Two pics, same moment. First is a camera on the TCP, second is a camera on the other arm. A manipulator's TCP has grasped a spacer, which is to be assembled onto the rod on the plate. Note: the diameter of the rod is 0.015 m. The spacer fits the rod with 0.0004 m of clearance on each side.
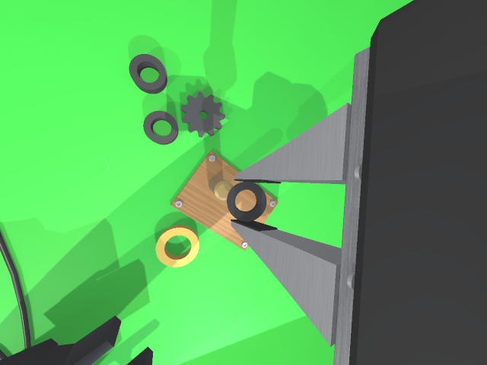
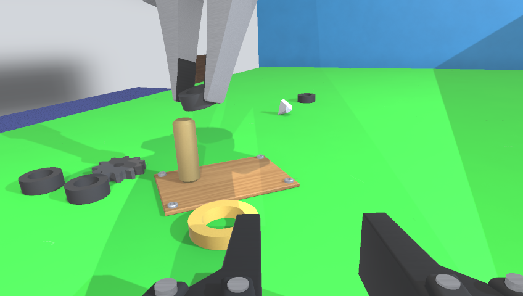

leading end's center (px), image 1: [245, 200]
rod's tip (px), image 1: [224, 190]
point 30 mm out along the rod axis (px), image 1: [234, 198]
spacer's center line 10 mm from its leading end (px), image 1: [246, 201]
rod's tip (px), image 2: [183, 119]
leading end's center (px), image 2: [202, 103]
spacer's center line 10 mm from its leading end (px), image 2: [197, 90]
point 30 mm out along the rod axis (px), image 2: [178, 74]
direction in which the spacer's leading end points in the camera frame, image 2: [0.24, 0.88, 0.42]
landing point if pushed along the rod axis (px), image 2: [203, 115]
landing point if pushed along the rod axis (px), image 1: [242, 198]
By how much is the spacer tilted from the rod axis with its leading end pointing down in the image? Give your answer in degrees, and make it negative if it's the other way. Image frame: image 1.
7
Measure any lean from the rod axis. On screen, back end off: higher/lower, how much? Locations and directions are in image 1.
Higher, 7°
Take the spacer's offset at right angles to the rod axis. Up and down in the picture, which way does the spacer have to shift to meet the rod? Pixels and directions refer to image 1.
Up
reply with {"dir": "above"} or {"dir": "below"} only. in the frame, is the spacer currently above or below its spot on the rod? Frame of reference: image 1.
{"dir": "below"}
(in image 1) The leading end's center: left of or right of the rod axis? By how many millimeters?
right, 13.4 mm
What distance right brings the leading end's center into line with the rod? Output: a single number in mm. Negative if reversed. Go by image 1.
-13.4
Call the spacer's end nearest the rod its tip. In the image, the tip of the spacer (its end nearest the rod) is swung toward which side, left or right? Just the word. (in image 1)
right
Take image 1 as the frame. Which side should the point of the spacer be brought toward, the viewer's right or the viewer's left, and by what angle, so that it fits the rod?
The viewer's left, 11°
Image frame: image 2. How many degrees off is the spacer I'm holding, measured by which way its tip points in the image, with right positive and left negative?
13°
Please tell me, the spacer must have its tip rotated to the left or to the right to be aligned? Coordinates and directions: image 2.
To the left.
